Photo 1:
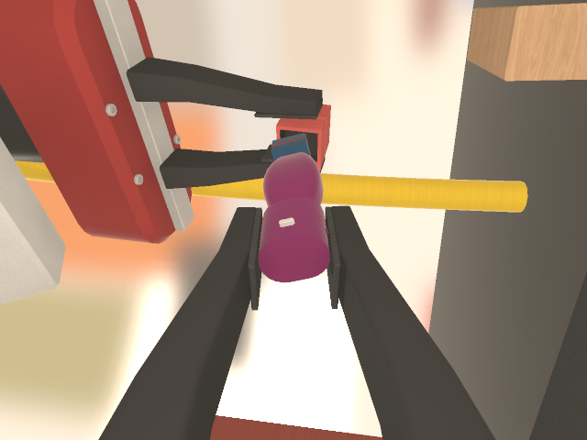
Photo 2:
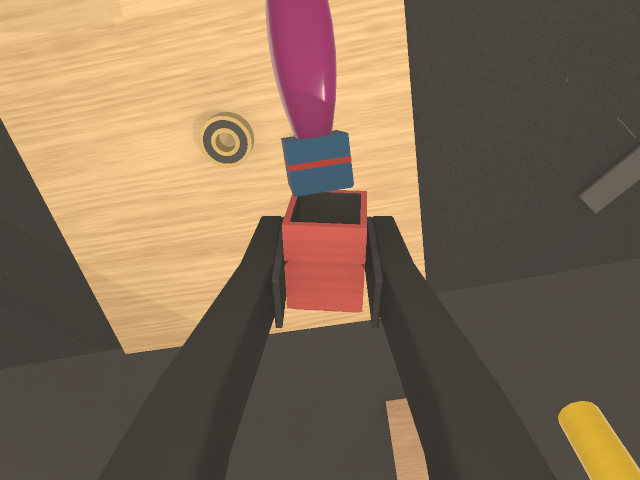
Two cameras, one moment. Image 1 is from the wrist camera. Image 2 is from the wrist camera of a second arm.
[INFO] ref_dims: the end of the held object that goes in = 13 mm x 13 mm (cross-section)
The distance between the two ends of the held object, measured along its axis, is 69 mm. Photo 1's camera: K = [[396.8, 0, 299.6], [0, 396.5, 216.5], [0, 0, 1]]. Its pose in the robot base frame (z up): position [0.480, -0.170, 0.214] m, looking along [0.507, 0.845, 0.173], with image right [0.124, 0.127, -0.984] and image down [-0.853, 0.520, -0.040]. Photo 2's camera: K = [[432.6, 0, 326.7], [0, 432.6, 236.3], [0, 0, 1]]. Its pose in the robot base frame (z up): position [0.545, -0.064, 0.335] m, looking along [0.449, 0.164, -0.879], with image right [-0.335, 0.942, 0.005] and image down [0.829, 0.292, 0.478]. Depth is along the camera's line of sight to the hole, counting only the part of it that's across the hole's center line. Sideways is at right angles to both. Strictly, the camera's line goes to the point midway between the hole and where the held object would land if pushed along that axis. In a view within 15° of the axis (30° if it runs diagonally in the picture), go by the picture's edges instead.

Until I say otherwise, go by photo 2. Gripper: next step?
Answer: Tilt the held object's back end 7° to the right and 14° nearer to the camera, pivoting on its tip. Twist it 15° clockwise, as seen from its back end. Move the held object 2 mm to the right and 1 mm further from the camera. Then push it straight in.
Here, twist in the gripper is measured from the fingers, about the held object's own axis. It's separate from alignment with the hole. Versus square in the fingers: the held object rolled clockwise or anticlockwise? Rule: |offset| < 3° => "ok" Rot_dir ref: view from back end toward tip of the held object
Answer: anticlockwise
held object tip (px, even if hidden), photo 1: (292, 151)
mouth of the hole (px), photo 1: (298, 148)
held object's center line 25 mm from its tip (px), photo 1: (293, 179)
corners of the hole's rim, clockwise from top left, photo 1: (280, 130), (317, 134), (316, 166), (281, 162)
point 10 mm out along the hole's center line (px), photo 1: (293, 161)
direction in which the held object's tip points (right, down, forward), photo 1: [-0.02, -0.52, 0.85]
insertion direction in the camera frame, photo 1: [0.21, -0.63, 0.75]
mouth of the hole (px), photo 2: (327, 206)
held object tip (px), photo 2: (319, 187)
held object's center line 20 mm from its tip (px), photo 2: (306, 93)
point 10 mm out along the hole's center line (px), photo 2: (327, 166)
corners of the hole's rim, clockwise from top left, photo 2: (299, 191), (360, 193), (359, 223), (291, 221)
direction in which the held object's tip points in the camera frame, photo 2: [0.13, 0.94, 0.30]
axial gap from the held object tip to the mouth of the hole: 5 mm
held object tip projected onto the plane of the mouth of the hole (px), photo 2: (319, 208)
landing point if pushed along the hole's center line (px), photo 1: (295, 144)
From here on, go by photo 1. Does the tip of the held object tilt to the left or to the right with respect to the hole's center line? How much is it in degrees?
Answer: 9° left
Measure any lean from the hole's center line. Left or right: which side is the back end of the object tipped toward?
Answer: Right
